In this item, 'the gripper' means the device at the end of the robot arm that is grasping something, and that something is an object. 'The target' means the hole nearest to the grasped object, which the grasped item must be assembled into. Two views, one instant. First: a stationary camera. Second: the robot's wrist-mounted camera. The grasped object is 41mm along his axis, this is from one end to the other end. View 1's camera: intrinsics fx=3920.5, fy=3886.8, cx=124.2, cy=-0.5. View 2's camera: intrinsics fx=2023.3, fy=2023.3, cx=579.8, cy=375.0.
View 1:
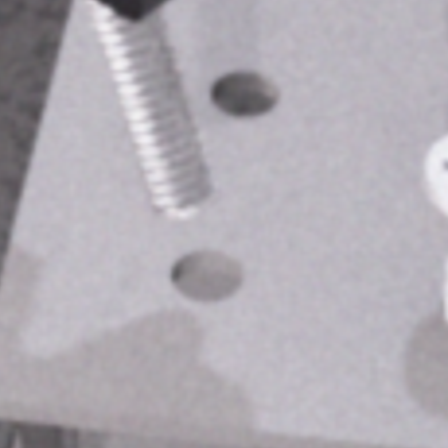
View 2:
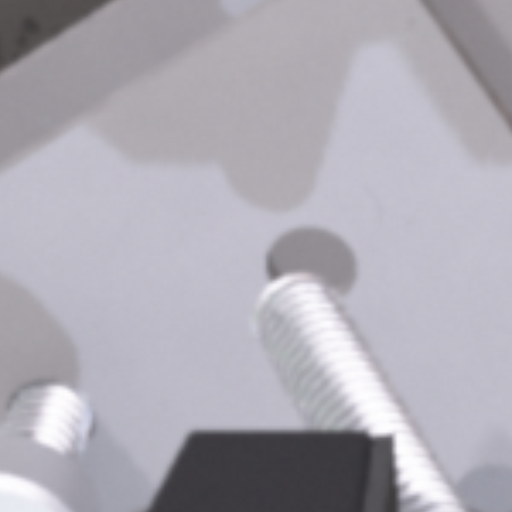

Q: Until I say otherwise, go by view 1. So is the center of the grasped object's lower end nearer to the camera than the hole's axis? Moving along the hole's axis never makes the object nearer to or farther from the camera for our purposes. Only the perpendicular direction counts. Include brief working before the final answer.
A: View 1: tip at (186, 202), hole at (207, 275)
View 2: tip at (295, 311), hole at (311, 267)
Let g be the gap along the axis, d the offset away from view 1's camera, and s the offset to the right in view 1
s ≈ -1.8 mm
In view 1 it looks 6.1 mm out along the axis: 0.7 g + 0.72 d = 6.1
In view 2 it looks -0.4 mm across the axis (right is positive): 0.82 d - 0.58 s = -0.4
Solving: g = 10.5 mm, d = -1.8 mm
Answer: yes

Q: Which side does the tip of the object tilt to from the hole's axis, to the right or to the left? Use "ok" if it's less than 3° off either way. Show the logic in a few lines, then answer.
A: Tip at (186, 202)
10 mm back along its center line: (154, 100)
If it were straight, that would be at (187, 115)
The difference has a component of 33.7 px to the left
At about 12.27 px/mm, that's 33.7 / 12.27 = 2.7 mm
Its back end leans asin(2.7 / 10) = 16° that way, so its tip points to the right
Answer: right

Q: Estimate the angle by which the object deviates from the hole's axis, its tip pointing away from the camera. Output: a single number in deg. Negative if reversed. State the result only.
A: -15

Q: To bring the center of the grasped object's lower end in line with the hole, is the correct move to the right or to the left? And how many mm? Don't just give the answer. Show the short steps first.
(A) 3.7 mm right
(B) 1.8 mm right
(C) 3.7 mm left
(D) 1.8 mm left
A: Tip at (186, 202), hole at (207, 275)
Gap along the axis ≈ 10.5 mm
Pushed straight in, it lands at (185, 290)
Its miss has a component of 21.2 px to the left
Scale that way ≈ 11.79 px/mm
Offset = 21.2 / 11.79 = 1.8 mm
Answer: B
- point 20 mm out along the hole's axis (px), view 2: (276, 425)
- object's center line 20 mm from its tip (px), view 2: (391, 481)
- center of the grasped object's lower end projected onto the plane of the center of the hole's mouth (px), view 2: (312, 235)
